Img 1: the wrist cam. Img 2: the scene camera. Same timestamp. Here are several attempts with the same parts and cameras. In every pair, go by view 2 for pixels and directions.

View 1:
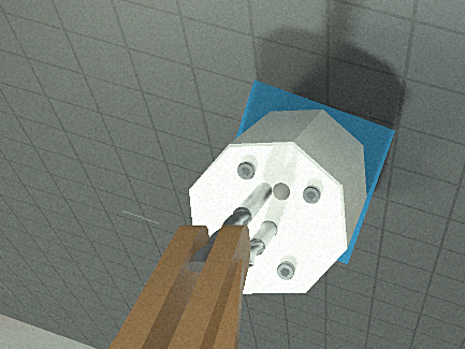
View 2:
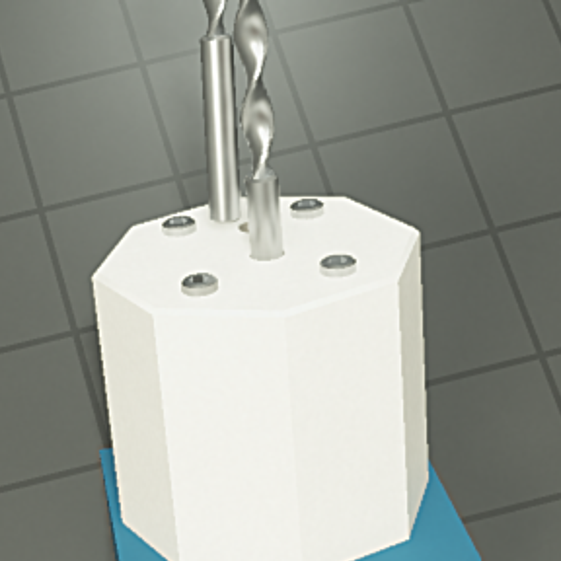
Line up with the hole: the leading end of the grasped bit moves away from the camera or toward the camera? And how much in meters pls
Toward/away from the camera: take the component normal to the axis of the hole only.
0.0011 m away
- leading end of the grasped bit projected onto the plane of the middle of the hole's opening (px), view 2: (226, 231)

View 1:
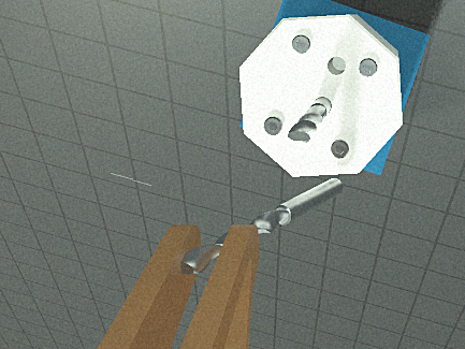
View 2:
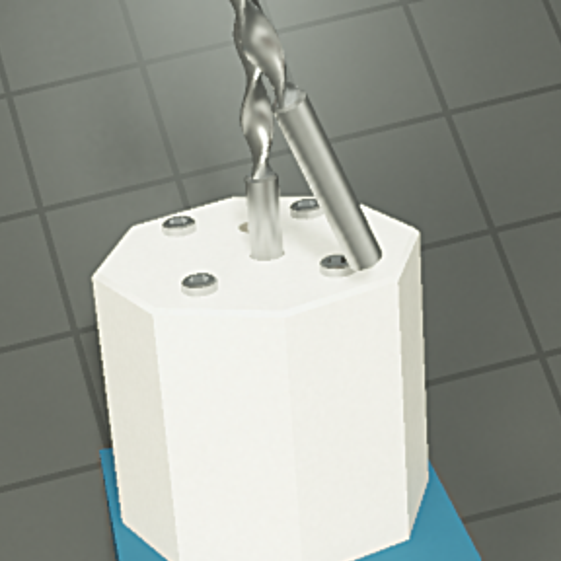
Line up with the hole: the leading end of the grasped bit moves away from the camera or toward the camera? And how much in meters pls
0.0258 m away
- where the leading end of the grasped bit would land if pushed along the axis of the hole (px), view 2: (369, 292)
